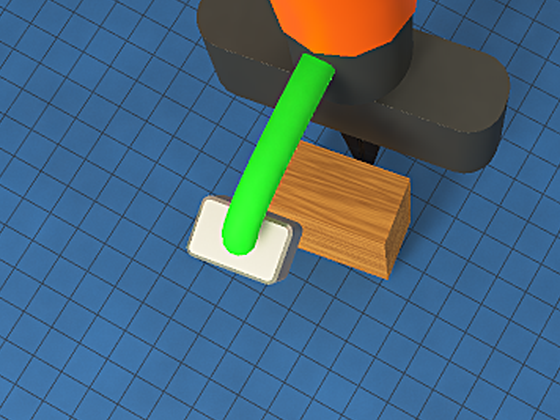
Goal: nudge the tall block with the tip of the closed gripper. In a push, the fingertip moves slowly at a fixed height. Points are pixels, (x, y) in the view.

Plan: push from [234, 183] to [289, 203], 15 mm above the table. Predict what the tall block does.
It slides along with almost no turn.
